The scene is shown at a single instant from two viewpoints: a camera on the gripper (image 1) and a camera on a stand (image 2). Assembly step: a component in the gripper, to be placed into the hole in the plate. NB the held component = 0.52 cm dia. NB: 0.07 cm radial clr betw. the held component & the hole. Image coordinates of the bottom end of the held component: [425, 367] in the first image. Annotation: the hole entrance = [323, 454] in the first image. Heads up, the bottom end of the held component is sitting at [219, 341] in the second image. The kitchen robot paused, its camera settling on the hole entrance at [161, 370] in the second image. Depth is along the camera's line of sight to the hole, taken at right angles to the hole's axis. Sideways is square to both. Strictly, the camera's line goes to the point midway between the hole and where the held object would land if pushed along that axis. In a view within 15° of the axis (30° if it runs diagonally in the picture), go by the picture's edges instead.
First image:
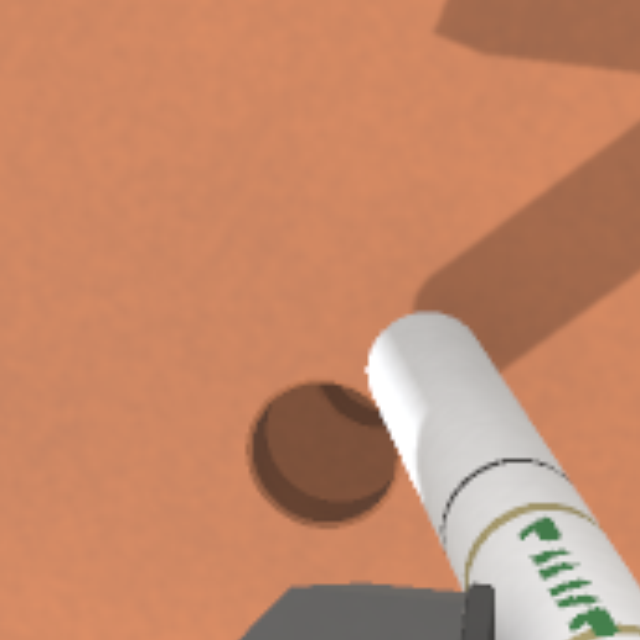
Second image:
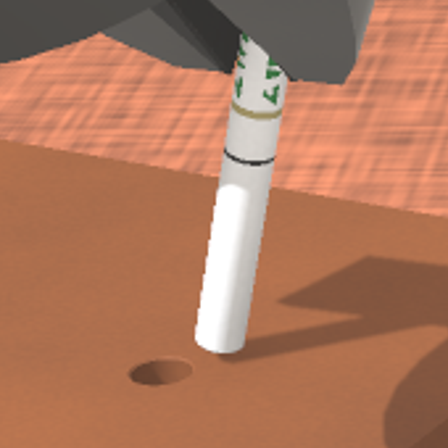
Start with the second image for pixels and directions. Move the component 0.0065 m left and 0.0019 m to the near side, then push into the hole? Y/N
No. Swing the component's rear end 13° left and 8° to the far side, pivoting on its leading end. Then make that move, and guide it straight in.

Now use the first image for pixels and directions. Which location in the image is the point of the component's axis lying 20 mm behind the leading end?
[500, 502]

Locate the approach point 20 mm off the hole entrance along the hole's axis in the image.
[237, 589]

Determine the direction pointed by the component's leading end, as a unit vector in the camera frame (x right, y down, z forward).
[-0.23, -0.33, 0.91]

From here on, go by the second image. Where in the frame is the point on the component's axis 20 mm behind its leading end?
[245, 178]

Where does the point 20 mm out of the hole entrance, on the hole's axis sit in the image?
[141, 196]

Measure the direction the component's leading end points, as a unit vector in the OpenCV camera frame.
[-0.14, 0.85, 0.51]

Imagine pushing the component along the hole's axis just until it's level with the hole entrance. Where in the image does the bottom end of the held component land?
[220, 356]

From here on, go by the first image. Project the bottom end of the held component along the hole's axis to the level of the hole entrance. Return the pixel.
[430, 359]

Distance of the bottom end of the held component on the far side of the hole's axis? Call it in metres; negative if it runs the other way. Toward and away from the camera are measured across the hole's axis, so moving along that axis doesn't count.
-0.0065
